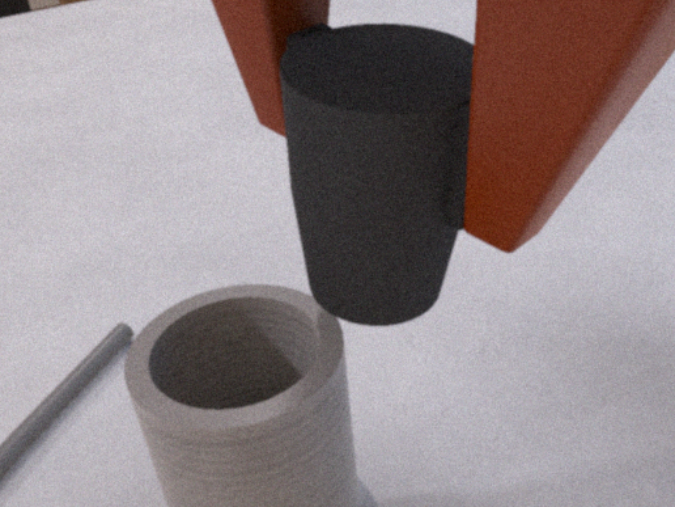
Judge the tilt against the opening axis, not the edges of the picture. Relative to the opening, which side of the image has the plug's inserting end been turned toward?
Left

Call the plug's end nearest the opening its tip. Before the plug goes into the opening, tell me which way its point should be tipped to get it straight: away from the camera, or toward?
Toward

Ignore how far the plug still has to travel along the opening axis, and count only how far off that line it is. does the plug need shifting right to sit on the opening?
no

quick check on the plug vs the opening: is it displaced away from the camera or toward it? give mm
away from the camera, 5.9 mm
